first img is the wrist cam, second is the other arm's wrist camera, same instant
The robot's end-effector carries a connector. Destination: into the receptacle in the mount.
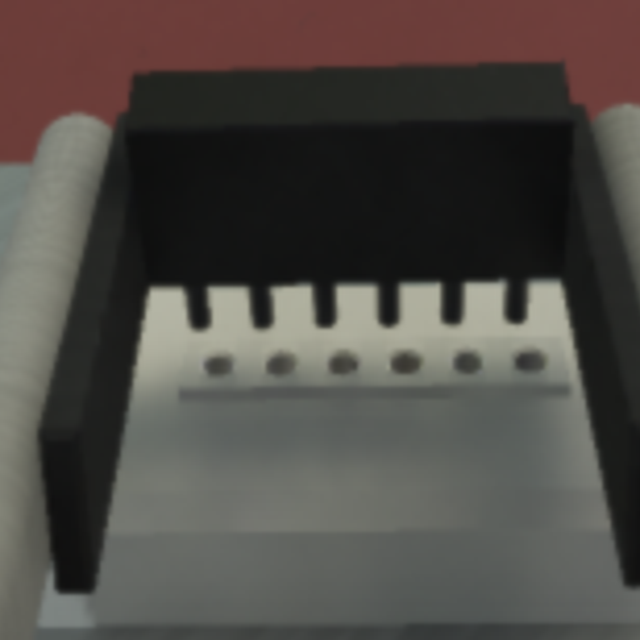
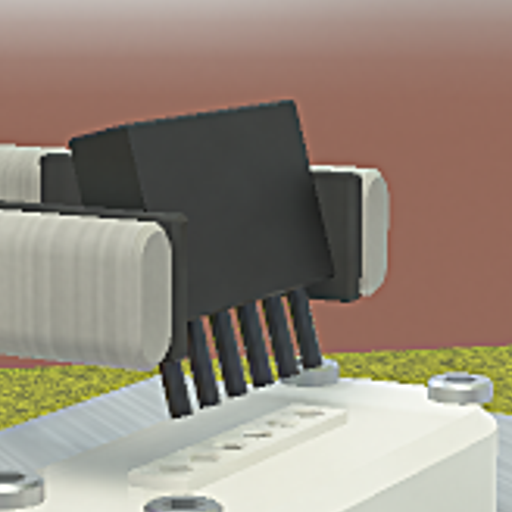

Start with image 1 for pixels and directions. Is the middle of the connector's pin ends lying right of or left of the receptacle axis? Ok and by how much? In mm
1 mm left
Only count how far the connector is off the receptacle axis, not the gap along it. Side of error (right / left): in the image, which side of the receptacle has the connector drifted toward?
Left
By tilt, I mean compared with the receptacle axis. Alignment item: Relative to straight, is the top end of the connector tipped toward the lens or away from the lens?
The top end is tipped 16° toward the lens.
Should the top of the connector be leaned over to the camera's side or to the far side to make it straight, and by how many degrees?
To the far side, 16 degrees.
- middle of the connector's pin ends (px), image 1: (357, 318)
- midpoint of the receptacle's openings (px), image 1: (373, 361)
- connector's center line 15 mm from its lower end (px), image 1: (351, 192)
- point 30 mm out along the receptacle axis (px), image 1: (366, 33)
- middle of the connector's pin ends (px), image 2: (251, 390)
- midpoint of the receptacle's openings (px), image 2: (244, 439)
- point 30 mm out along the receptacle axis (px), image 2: (245, 109)
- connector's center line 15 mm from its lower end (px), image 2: (213, 229)
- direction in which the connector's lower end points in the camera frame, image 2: [0.23, 0.97, -0.02]
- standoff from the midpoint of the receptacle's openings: 4 mm
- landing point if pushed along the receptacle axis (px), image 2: (250, 436)
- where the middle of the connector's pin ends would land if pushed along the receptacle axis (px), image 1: (358, 361)
